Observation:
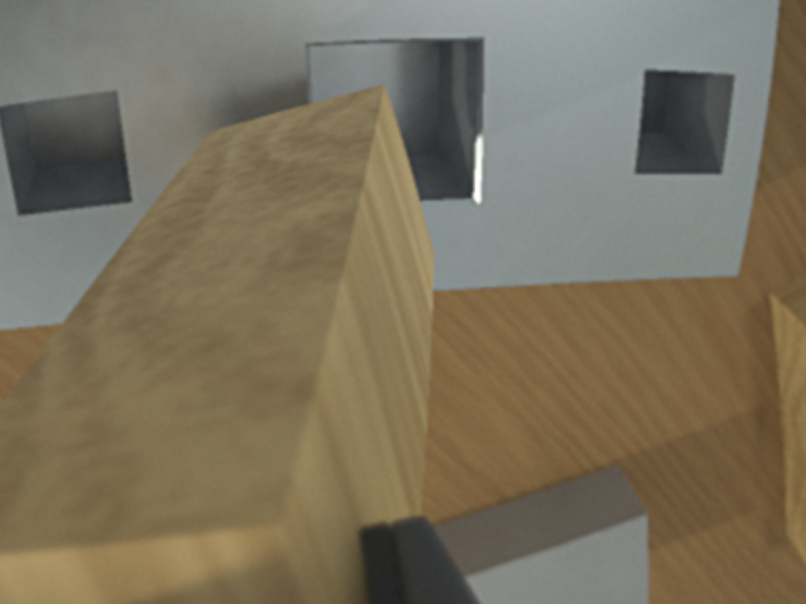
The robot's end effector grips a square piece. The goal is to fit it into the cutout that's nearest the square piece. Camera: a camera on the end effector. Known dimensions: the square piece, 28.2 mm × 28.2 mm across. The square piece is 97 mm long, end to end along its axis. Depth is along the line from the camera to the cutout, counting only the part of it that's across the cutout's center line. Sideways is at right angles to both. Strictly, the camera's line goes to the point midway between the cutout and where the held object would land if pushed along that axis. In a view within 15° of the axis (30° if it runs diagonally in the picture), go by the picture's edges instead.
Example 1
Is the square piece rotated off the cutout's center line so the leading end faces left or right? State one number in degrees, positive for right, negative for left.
13
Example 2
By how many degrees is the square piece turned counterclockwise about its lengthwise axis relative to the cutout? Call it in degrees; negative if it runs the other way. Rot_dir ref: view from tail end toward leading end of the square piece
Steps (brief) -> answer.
Across its leading end, its midline runs from (240,212) to (411,171)
Matched to the cutout, that would run from (235,189) to (414,195)
So it's rolled about 16° counterclockwise
So: 16
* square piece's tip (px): (324,191)
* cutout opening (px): (398,126)
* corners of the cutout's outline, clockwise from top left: (309,47), (480,42), (475,200), (317,209)
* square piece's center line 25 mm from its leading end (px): (302,257)
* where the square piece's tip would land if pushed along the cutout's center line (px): (308,158)
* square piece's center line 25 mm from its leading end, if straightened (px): (354,259)
